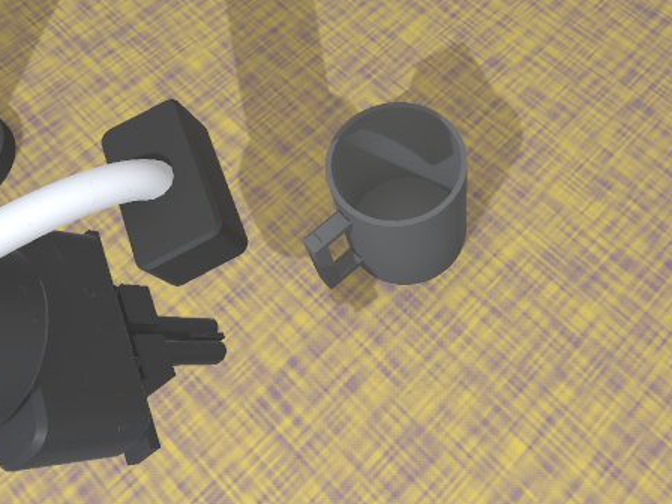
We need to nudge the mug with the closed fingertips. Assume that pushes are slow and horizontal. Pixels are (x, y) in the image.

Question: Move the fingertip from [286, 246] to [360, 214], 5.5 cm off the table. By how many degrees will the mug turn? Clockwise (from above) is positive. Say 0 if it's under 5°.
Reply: 0
